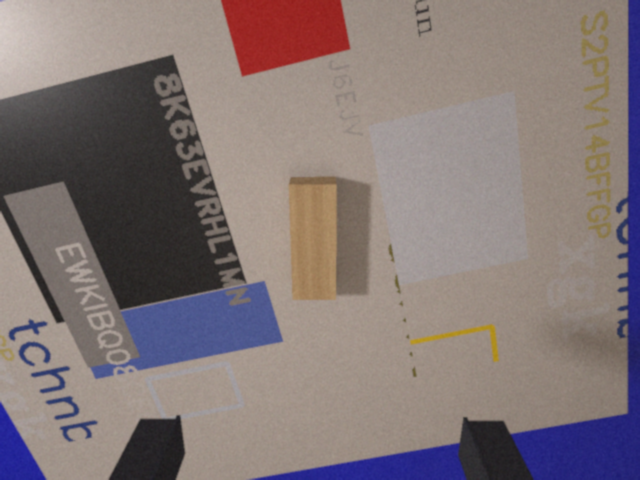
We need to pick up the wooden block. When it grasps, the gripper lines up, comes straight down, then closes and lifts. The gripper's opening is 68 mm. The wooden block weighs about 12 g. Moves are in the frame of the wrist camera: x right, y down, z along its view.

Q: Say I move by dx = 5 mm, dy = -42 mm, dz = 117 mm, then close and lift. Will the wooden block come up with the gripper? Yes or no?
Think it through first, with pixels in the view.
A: Open fingertips: (263, 252) and (399, 252)
Their height above the table: 6 mm
Way in: clear.
The fingers overlap it by 10 mm from their tips.
Width at the pads: 22 mm
Once gripped, the pads press on it head-on.
Weight: about 12 g
Center of mass: (313, 239), 8 mm horizontally from the middle of where it's gripped
The pads can hold that.
Answer: Yes

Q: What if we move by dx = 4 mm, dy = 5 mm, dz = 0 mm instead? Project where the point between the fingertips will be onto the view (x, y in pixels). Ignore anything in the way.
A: (337, 455)

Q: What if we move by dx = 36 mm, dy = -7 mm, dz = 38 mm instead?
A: (429, 364)

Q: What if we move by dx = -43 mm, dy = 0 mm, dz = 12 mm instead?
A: (163, 416)
